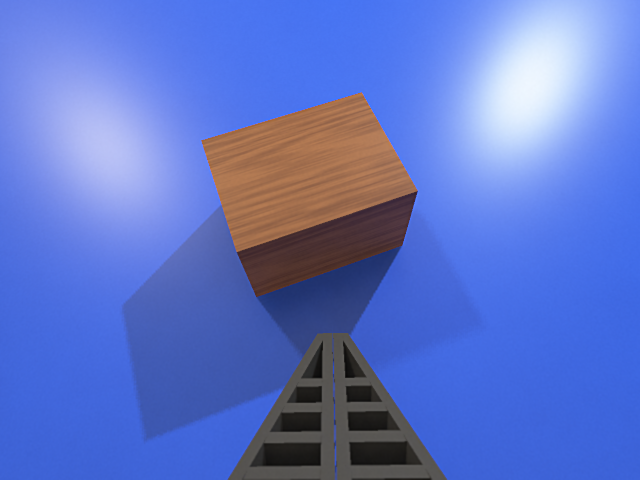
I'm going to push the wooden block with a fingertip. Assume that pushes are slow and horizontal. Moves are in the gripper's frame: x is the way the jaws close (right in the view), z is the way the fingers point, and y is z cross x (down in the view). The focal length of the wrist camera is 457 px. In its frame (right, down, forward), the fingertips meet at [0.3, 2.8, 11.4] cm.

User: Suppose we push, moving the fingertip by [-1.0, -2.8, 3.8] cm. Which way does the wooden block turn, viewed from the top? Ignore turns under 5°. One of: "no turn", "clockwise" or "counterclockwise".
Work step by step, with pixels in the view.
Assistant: The push goes from [333, 351] to [296, 195].
In the view, it goes mostly up.
The center of mass is at [308, 196]. Projected to the push's height, it's at [309, 205].
The push's line passes left of the center of mass.
Pushing up, left of the center of mass, turns it clockwise.
Answer: clockwise

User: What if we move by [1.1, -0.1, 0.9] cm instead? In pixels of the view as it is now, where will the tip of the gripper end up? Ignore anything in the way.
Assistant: [372, 325]
